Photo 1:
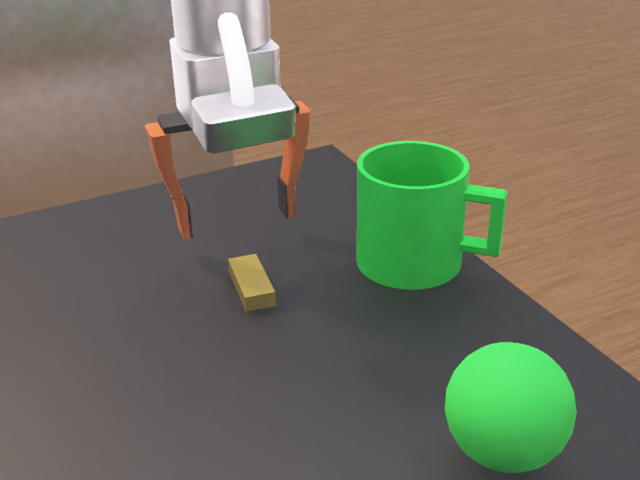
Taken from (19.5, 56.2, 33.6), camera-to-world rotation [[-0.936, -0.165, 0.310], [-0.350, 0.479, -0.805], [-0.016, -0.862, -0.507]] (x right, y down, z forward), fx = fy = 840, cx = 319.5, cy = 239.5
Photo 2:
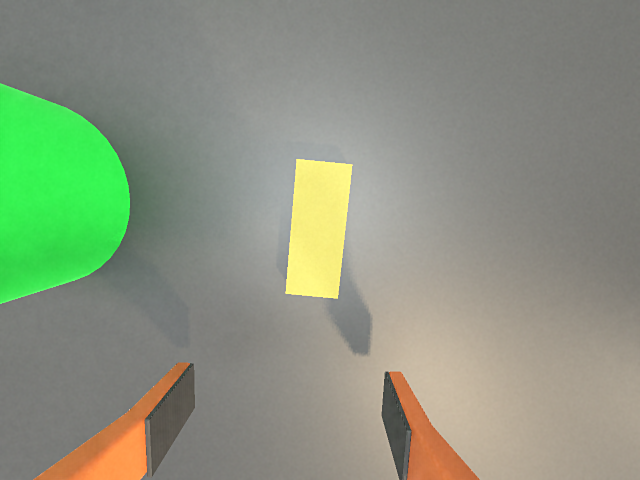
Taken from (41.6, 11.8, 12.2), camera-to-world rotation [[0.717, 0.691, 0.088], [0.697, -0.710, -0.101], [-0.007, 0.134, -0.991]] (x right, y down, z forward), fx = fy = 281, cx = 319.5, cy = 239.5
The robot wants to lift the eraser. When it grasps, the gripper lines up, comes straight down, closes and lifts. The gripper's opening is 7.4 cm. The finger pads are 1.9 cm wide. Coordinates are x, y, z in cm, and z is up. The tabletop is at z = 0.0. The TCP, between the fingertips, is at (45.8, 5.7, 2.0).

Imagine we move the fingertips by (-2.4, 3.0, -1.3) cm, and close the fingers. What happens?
It's held firmly, and lifts cleanly.

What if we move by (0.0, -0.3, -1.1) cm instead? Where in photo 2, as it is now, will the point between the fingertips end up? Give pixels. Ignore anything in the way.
(286, 378)

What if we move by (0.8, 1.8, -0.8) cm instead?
(334, 361)

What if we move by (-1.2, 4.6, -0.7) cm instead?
(349, 282)
